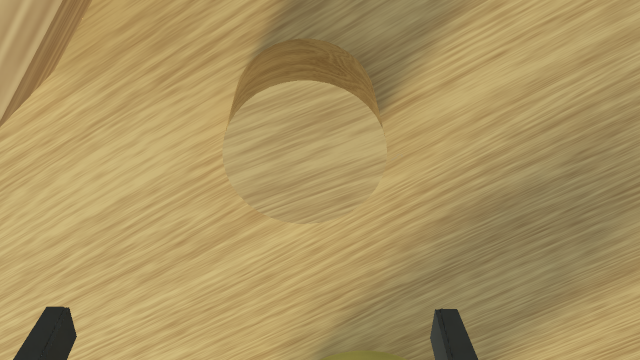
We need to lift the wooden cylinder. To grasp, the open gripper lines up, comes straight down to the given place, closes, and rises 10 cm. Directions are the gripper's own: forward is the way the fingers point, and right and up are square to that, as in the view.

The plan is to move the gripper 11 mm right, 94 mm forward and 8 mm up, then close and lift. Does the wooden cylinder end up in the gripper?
Yes.
